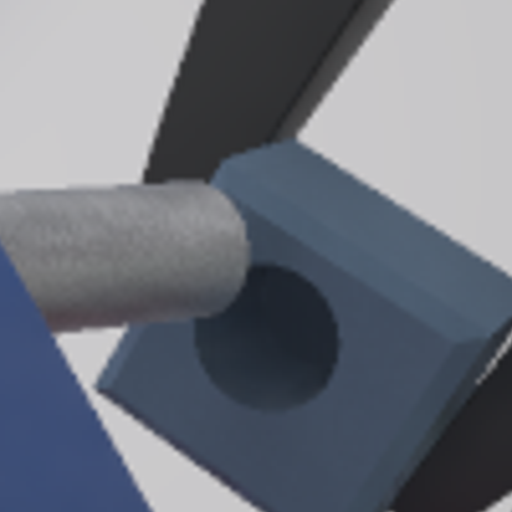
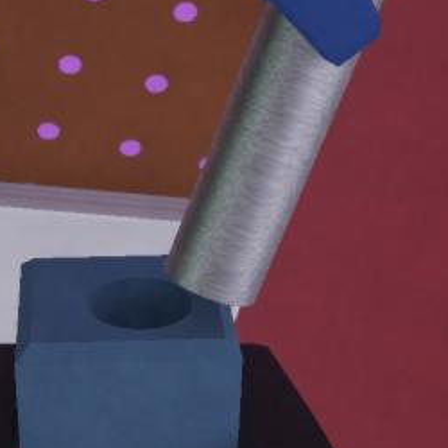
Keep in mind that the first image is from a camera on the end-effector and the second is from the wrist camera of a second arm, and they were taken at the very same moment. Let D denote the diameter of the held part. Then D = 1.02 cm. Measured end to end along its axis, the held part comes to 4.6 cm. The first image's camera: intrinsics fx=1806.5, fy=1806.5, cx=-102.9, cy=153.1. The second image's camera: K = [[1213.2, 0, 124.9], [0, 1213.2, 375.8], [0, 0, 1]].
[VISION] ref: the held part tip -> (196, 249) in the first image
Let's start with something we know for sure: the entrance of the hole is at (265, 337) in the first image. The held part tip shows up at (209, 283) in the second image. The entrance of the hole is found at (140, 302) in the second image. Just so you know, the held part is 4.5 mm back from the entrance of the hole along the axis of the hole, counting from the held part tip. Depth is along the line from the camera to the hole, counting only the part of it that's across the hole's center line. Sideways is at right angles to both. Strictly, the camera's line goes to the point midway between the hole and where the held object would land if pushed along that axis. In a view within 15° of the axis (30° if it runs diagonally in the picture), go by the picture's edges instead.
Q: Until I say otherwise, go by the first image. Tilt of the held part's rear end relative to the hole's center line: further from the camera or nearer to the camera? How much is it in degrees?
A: 18 degrees further

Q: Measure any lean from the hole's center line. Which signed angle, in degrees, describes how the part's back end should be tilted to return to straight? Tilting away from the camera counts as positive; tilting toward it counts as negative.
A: -18°

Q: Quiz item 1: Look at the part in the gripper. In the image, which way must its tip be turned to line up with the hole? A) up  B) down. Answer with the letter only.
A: A

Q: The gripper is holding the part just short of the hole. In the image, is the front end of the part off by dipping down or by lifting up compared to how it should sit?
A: down
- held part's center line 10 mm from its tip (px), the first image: (100, 257)
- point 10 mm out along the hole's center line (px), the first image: (219, 364)
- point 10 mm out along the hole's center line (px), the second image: (140, 219)
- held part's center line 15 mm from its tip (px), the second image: (263, 150)
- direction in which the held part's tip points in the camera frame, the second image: [-0.34, 0.86, 0.38]
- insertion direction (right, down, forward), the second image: [0.01, 0.84, 0.54]
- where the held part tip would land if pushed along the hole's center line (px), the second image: (207, 321)
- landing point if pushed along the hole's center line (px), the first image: (217, 240)

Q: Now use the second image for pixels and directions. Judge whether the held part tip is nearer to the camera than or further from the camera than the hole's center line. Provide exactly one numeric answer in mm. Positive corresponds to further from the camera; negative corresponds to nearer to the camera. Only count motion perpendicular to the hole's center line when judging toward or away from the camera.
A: -4

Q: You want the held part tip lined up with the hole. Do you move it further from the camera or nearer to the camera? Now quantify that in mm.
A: 4 mm further

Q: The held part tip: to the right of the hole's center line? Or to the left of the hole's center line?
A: right
